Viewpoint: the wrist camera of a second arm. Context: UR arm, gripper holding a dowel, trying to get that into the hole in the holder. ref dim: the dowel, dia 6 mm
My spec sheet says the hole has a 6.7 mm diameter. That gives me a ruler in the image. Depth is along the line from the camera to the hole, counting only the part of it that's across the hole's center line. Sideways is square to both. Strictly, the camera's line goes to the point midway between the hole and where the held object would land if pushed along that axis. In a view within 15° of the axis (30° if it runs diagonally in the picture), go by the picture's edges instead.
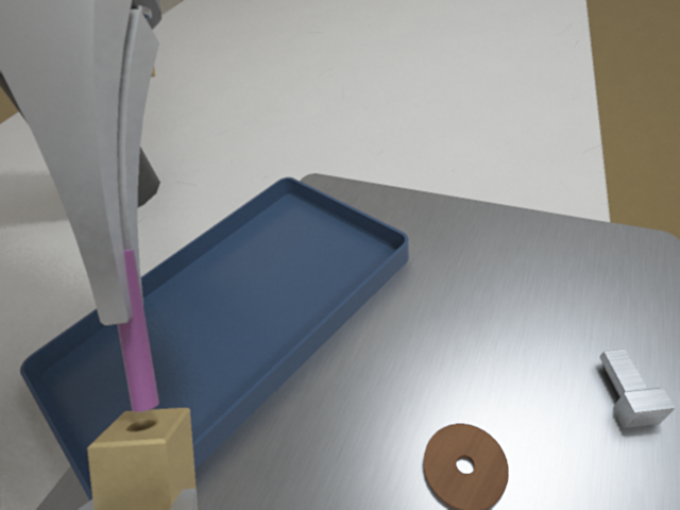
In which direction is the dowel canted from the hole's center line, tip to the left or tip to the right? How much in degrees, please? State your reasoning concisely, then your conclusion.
Tip at (145, 405)
20 mm back along its center line: (132, 326)
If it were straight, that would be at (138, 325)
The difference has a component of 6.2 px to the left
At about 4.7 px/mm, that's 6.2 / 4.7 = 1.3 mm
Its rear end leans asin(1.3 / 20) = 4° that way, so its tip points to the right
=> right, 4°
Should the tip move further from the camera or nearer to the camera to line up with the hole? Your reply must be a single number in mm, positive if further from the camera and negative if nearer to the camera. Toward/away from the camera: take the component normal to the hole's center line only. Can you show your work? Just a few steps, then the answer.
Tip at (145, 405), hole at (141, 424)
Gap along the axis ≈ 5.9 mm
Pushed straight in, it lands at (147, 428)
Its miss has a component of 5.4 px nearer to the camera
Scale that way ≈ 1.66 px/mm
Offset = 5.4 / 1.66 = 3.3 mm
=> +3.3
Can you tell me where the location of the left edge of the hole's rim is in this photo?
(126, 428)
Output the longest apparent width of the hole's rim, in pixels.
30 px
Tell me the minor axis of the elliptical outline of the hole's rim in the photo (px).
11 px
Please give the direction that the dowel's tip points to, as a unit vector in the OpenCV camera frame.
[0.09, 0.99, 0.14]
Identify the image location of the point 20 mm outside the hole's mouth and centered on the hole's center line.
(134, 346)
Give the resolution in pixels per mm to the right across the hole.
4.5
